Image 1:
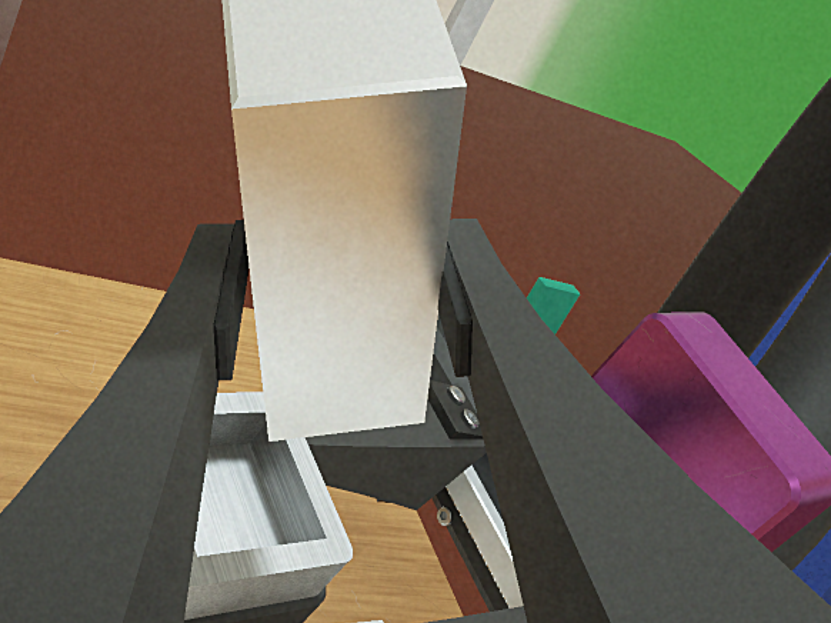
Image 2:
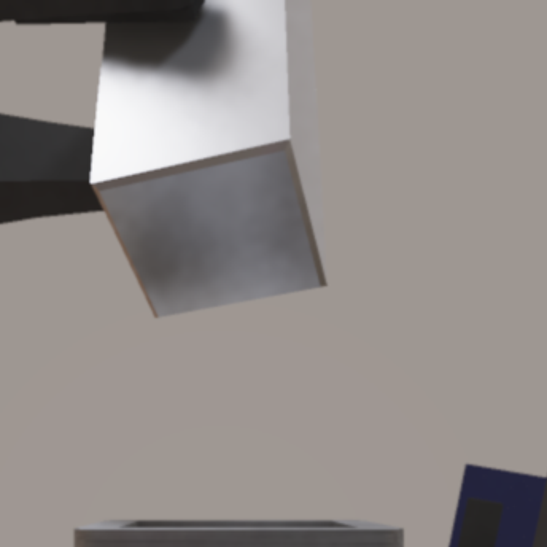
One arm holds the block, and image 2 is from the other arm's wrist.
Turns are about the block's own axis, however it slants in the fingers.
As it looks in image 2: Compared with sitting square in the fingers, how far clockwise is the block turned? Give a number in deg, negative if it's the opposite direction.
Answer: 6
